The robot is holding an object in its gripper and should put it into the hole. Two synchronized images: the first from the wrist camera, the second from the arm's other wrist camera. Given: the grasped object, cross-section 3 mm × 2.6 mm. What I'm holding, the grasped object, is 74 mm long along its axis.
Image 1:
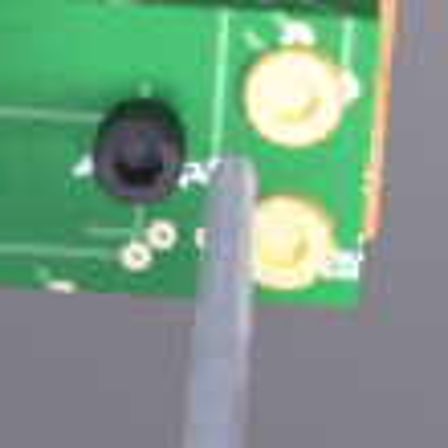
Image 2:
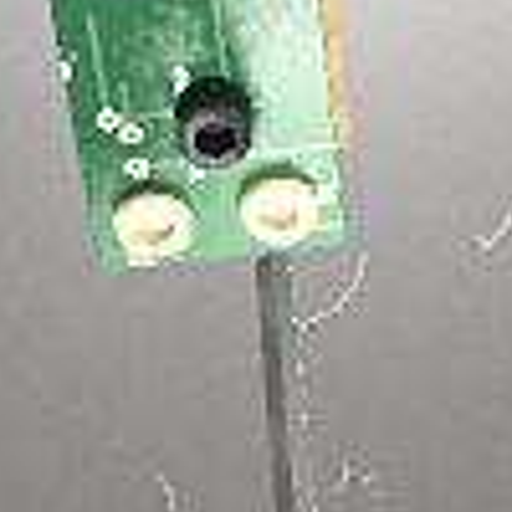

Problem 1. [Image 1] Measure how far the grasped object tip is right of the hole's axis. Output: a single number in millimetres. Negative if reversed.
6.0
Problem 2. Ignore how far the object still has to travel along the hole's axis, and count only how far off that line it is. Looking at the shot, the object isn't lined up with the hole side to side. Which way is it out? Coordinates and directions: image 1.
Right
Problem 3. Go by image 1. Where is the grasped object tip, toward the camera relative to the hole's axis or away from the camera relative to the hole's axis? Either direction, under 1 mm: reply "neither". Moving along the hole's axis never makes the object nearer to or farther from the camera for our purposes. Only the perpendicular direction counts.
toward
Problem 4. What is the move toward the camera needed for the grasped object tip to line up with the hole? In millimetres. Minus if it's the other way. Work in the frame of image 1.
-3.8
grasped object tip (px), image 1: (232, 172)
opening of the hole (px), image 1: (138, 165)
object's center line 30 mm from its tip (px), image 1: (217, 389)
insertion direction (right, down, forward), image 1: [-0.01, -0.34, 0.94]
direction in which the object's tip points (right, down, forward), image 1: [-0.02, -0.34, 0.94]
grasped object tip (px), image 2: (272, 265)
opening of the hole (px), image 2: (214, 140)
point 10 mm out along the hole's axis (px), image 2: (218, 215)
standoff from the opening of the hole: 8.8 mm
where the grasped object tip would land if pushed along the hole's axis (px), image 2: (266, 198)
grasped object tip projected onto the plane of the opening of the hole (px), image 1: (235, 122)
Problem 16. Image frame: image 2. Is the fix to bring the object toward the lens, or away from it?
Toward the lens, 6.0 mm.
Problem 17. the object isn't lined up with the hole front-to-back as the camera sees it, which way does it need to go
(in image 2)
forward, toward the camera
